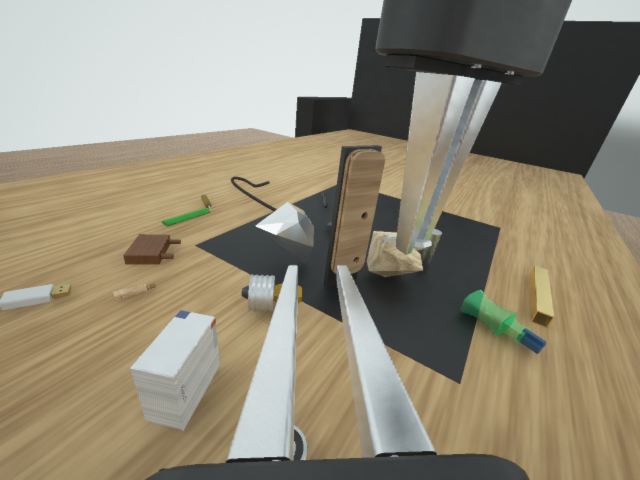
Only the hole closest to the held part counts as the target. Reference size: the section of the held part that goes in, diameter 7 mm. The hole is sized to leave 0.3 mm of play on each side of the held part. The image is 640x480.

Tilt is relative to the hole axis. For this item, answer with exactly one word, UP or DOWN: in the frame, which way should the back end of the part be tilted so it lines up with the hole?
DOWN
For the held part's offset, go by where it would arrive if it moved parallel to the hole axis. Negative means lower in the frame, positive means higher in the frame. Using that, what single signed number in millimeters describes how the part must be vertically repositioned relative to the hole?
+8.3 mm
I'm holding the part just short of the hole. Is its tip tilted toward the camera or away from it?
Away from the camera.
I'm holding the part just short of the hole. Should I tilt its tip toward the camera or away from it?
Toward the camera.
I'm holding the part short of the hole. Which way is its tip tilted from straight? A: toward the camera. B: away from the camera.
B
